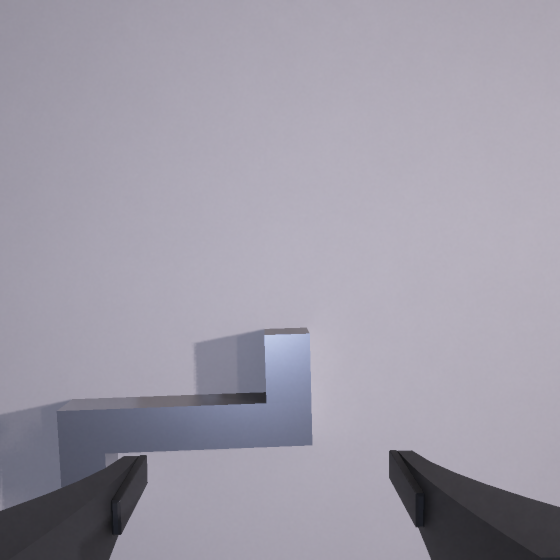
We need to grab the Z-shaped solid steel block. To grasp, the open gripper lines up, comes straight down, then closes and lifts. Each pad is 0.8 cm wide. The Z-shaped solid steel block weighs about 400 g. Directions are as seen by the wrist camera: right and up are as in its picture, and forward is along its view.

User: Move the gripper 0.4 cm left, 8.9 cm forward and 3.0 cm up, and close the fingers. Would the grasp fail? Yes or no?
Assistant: Yes

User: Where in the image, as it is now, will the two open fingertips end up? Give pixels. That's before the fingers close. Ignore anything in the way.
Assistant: (196, 321) and (333, 319)

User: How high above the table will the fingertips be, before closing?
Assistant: 0.3 cm
